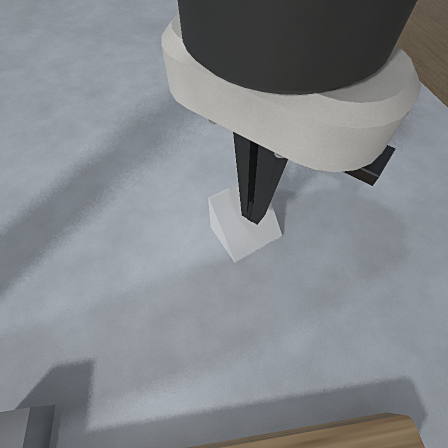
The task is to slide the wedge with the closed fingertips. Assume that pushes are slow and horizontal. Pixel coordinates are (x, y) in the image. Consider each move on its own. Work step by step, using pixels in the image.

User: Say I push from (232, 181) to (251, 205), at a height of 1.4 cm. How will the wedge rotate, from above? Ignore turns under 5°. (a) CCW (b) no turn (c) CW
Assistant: Center of mass: (243, 217)
Looking along the push, its line passes 1.4 cm left of the center of mass.
Pushing on the left turns it clockwise.
Answer: c

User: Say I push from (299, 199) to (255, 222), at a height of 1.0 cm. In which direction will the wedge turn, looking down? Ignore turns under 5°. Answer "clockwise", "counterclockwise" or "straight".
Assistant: Center of mass: (243, 217)
Looking along the push, its line passes 0.7 cm left of the center of mass.
Pushing on the left turns it clockwise.
Answer: clockwise

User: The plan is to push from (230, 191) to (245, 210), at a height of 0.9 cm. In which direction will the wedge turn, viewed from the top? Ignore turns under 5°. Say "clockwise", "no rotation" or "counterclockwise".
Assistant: Center of mass: (243, 217)
Looking along the push, its line passes 0.8 cm left of the center of mass.
Pushing on the left turns it clockwise.
Answer: clockwise

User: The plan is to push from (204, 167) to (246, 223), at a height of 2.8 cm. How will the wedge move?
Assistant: Center of mass: (243, 217)
Looking along the push, its line passes 0.6 cm right of the center of mass.
Pushing on the right turns it counterclockwise.
Answer: It slides, and turns counterclockwise by about 30° (seen from above).

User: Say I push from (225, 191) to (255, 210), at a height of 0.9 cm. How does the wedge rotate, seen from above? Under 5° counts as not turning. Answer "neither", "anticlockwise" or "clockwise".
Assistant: Center of mass: (243, 217)
Looking along the push, its line passes 1.6 cm left of the center of mass.
Pushing on the left turns it clockwise.
Answer: clockwise

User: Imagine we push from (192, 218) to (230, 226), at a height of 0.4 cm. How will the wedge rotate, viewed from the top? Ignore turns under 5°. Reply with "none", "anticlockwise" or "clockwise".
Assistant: Center of mass: (243, 217)
Looking along the push, its line passes 0.4 cm right of the center of mass.
The fingertip meets that side 32° from head-on, so it slides along it, and the force ends up right of the center of mass.
That turns it counterclockwise.
Answer: anticlockwise
